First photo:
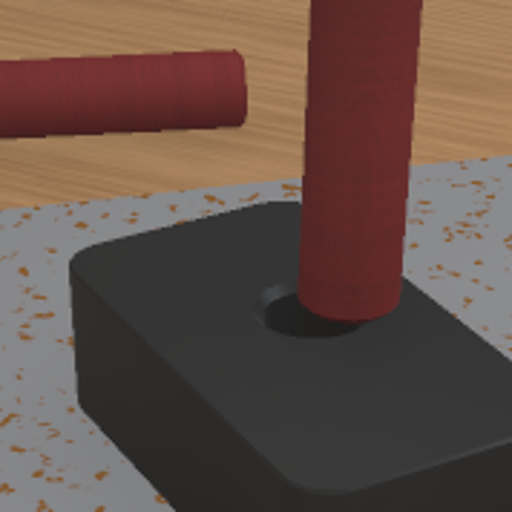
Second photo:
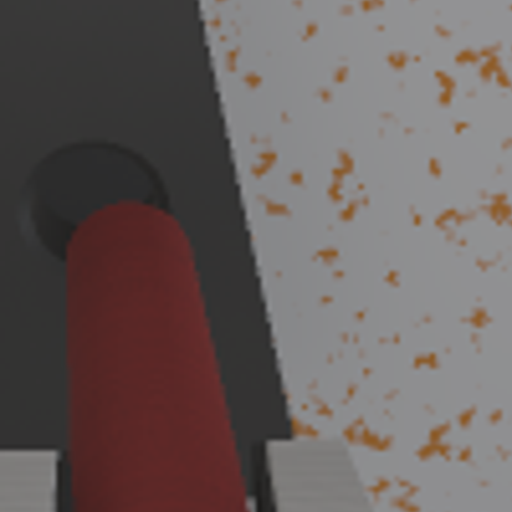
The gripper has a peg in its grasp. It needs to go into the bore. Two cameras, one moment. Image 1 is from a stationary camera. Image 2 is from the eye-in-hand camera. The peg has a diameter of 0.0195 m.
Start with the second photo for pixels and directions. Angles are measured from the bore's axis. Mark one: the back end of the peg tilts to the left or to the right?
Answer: right
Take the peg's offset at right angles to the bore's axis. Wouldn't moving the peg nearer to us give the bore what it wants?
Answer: Yes
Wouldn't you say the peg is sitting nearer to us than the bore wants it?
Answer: No
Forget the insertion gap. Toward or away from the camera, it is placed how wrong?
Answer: Too far away from the camera
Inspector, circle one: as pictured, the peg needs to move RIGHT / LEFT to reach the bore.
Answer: Left
